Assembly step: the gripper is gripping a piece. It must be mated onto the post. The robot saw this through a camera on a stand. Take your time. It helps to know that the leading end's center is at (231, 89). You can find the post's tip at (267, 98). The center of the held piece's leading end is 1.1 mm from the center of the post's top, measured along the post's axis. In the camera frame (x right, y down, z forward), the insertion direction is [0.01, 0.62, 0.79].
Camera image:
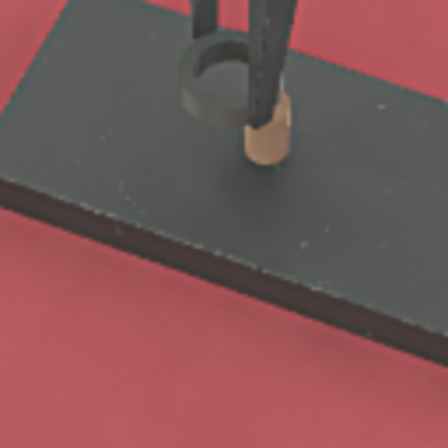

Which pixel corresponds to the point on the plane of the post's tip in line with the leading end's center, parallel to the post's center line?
(231, 92)

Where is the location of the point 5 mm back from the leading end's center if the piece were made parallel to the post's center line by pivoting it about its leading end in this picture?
(231, 74)

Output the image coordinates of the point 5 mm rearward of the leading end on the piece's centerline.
(230, 73)

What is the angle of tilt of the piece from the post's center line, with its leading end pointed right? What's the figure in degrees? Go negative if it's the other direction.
1.1

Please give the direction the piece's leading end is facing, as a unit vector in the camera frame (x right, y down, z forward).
[0.03, 0.65, 0.76]

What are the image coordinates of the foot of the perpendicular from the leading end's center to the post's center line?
(267, 94)
